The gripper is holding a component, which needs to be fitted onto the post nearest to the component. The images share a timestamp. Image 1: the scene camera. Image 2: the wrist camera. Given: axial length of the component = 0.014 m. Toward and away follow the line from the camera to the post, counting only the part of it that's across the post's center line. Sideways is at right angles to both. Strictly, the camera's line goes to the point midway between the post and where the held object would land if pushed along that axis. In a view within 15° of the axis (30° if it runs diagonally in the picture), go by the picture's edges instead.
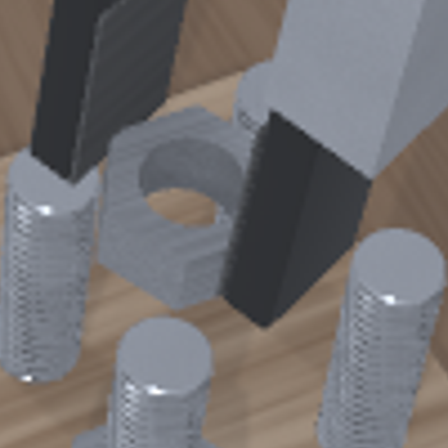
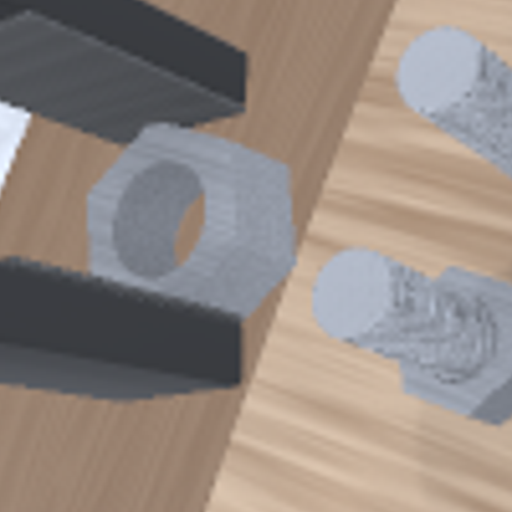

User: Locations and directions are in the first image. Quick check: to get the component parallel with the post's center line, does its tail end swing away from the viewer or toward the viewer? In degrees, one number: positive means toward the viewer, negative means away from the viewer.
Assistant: -2
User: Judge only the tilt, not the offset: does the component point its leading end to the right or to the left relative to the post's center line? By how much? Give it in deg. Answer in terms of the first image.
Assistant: left, 2°
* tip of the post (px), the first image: (165, 353)
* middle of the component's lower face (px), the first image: (180, 232)
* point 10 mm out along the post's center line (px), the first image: (171, 317)
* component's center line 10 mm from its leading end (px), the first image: (189, 195)
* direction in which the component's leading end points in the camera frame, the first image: [-0.05, 0.59, 0.81]
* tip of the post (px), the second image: (349, 292)
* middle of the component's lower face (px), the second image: (219, 239)
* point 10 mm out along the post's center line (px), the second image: (315, 277)
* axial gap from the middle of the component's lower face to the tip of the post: 33.5 mm
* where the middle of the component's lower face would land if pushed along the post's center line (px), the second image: (345, 291)
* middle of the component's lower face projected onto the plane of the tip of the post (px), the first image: (162, 355)
